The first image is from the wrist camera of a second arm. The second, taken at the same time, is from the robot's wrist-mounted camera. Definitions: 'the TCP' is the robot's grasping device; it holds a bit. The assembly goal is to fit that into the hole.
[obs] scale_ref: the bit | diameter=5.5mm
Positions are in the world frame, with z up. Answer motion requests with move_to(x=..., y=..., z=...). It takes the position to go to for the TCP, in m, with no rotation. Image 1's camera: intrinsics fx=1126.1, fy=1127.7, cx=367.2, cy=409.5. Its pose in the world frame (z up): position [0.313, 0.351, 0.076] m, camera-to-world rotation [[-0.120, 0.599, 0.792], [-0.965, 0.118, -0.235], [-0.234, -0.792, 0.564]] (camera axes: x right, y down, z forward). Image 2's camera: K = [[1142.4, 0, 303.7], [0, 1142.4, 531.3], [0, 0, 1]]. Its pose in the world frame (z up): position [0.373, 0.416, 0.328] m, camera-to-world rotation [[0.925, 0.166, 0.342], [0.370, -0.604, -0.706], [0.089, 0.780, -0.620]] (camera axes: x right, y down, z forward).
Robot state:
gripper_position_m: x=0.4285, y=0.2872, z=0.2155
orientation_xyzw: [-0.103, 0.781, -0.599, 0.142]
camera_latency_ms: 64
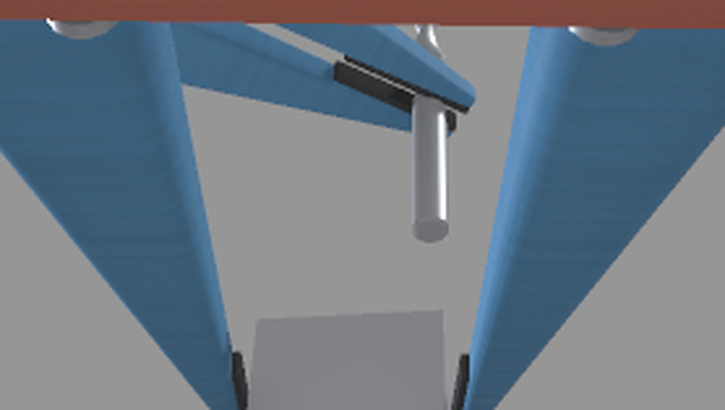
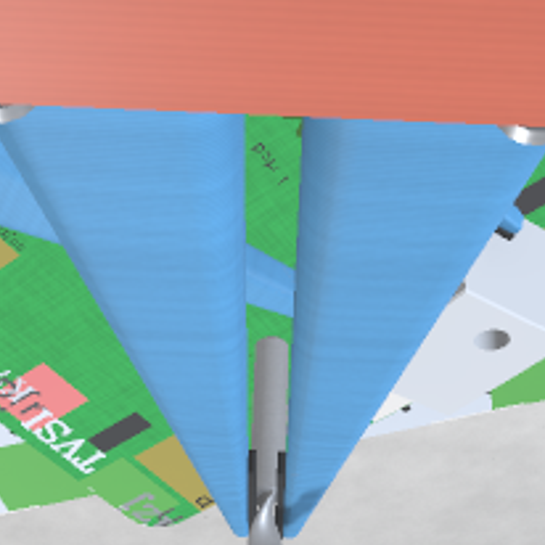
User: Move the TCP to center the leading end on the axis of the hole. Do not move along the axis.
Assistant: move_to(x=0.4611, y=0.3012, z=0.2196)
